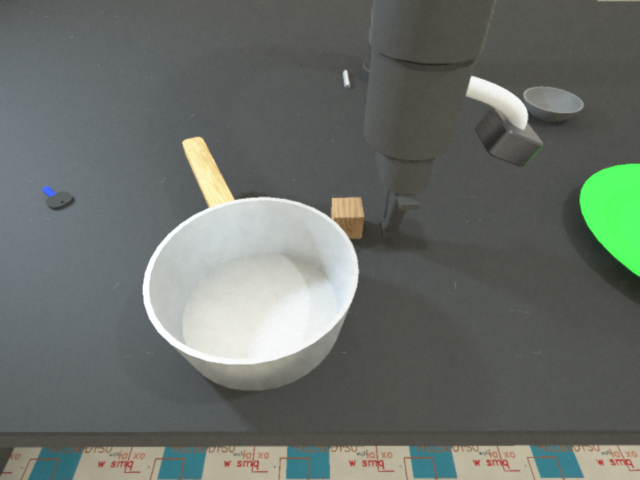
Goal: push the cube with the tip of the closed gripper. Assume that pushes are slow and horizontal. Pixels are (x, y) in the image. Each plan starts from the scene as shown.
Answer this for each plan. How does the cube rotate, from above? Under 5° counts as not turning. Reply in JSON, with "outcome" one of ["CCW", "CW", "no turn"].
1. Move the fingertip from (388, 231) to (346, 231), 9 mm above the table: {"outcome": "CW"}
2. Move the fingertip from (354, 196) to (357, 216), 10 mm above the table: {"outcome": "CW"}
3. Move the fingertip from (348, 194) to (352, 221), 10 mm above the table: {"outcome": "CW"}
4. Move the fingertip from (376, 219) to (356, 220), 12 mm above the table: {"outcome": "no turn"}
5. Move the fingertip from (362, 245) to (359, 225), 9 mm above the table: {"outcome": "CCW"}
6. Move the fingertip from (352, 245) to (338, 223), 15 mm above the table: {"outcome": "CW"}
